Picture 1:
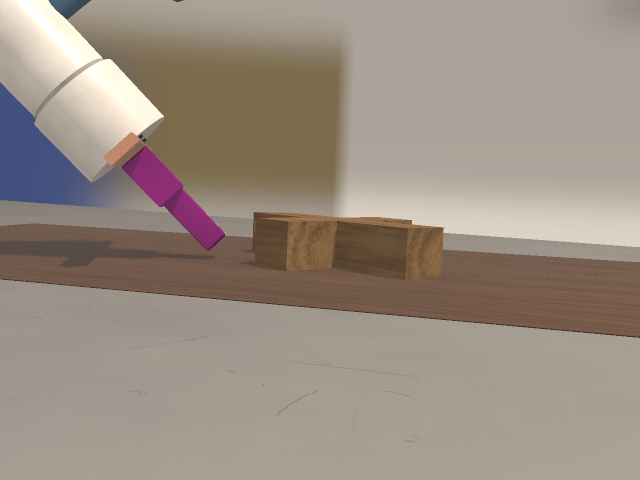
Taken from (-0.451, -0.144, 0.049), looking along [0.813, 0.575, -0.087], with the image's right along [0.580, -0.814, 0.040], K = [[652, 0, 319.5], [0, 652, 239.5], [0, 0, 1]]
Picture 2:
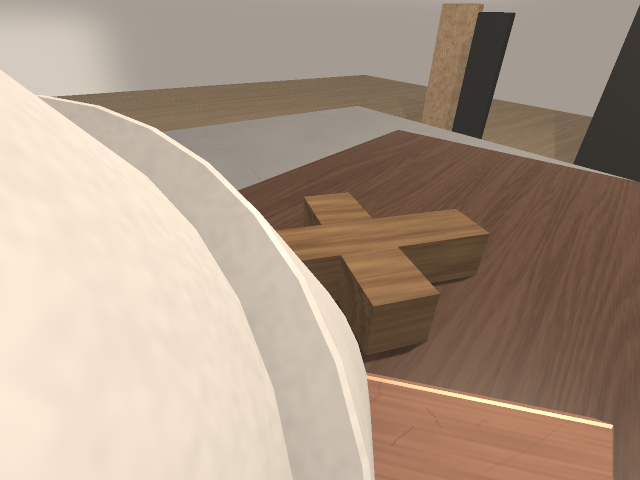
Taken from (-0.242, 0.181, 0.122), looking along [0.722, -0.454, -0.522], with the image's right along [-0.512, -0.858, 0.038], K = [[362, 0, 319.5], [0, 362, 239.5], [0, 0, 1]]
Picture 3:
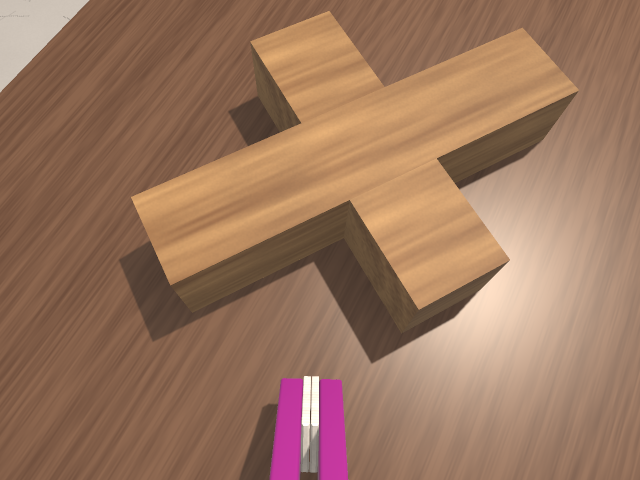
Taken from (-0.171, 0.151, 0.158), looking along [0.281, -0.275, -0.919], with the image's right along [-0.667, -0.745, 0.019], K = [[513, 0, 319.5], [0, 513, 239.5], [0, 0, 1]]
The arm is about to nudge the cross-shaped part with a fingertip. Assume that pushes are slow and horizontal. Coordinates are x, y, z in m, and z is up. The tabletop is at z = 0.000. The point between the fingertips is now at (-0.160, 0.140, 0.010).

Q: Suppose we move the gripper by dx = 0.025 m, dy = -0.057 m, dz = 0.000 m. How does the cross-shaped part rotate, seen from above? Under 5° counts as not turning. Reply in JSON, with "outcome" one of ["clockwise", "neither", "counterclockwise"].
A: {"outcome": "counterclockwise"}

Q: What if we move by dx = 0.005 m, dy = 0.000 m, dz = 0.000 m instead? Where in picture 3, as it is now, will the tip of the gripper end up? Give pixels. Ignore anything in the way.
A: (299, 384)

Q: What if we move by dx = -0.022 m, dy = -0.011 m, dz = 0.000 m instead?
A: (394, 433)

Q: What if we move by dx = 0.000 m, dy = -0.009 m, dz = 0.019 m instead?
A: (339, 363)

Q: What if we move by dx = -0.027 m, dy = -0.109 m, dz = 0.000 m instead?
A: (622, 229)

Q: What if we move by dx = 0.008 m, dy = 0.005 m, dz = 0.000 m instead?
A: (280, 388)
